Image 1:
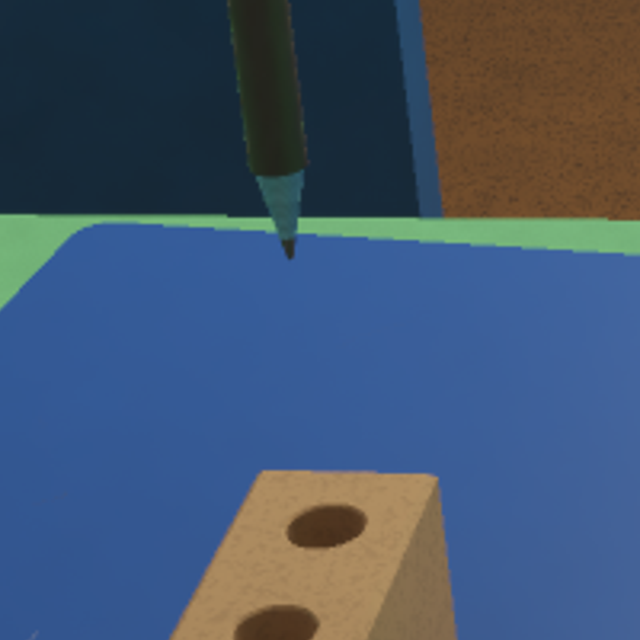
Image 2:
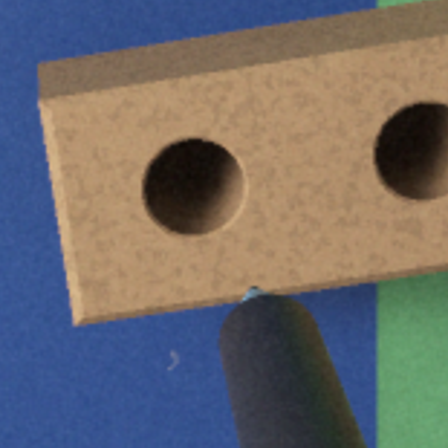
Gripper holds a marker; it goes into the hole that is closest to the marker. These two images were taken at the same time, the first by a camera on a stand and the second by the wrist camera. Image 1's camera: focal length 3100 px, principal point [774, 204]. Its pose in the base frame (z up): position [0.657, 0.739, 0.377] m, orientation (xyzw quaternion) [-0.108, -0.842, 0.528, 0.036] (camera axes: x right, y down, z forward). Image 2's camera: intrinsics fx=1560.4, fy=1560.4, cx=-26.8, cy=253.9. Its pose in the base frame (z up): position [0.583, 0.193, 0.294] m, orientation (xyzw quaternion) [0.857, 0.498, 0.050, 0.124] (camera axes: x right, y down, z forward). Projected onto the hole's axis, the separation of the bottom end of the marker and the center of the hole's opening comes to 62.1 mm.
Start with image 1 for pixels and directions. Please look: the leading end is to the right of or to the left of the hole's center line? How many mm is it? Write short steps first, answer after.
Leading end at [290, 258], hole at [324, 525]
Gap along the axis ≈ 62.1 mm
Pushed straight in, it lands at [327, 529]
Its miss has a component of 2.3 px right
Scale that way ≈ 4.96 px/mm
Offset = 2.3 / 4.96 = 0.5 mm
=> right, 0.5 mm
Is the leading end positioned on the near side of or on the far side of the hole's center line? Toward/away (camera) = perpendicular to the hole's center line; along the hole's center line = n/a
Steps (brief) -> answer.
Image 1: leading end at [290, 258], hole at [324, 525]
Image 2: leading end at [253, 289], hole at [195, 188]
Let g be the gap along the axis, d the offset away from image 1's camera, and s the offset to the right in image 1
s ≈ 0.5 mm
In image 1 it looks 52.4 mm out along the axis: 0.86 g + 0.52 d = 52.4
In image 2 it looks 1.5 mm across the axis (right is positive): -1.0 d - 0.06 s = 1.5
Solving: g = 61.9 mm, d = -1.5 mm
=> near side
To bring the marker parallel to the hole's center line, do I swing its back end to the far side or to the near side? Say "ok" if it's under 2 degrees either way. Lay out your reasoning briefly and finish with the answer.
Leading end at [290, 258]
50 mm back along its center line: [260, 18]
If it were straight, that would be at [258, 22]
The difference has a component of 4.4 px to the far side
At about 1.98 px/mm, that's 4.4 / 1.98 = 2.2 mm
Its back end leans asin(2.2 / 50) = 3° that way, so its leading end points to the near side
=> near side
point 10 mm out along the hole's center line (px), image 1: [319, 483]
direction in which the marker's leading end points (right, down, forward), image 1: [0.05, 0.92, 0.40]
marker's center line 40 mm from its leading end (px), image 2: [289, 408]
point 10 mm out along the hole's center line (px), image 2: [201, 202]
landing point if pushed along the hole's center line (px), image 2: [202, 181]
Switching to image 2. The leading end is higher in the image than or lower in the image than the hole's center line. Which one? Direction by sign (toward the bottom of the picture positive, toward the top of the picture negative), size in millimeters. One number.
-1.1
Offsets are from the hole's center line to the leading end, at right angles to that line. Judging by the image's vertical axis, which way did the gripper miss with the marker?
Up
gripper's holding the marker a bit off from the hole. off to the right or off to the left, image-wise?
to the right
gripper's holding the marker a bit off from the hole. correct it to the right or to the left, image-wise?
to the left
